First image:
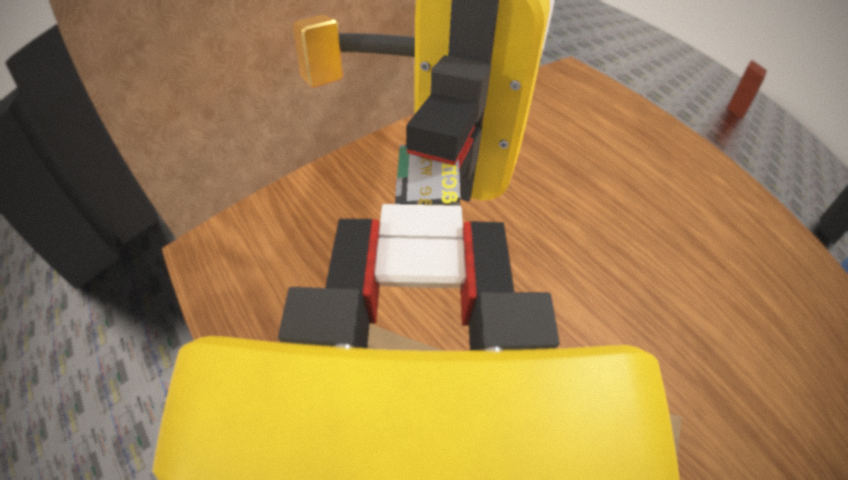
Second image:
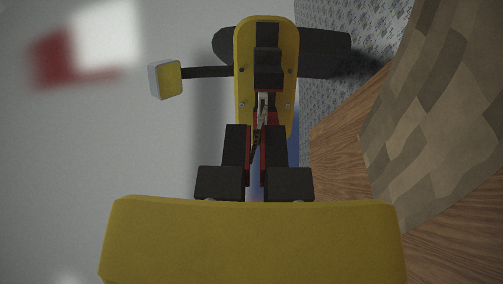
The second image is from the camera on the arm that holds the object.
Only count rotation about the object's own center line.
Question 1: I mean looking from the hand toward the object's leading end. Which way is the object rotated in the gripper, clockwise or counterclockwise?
Clockwise

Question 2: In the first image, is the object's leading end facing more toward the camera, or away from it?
Toward

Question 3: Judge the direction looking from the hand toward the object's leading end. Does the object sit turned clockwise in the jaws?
Yes

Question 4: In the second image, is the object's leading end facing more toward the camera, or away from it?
Away

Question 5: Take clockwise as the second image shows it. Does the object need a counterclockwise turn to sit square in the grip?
Yes
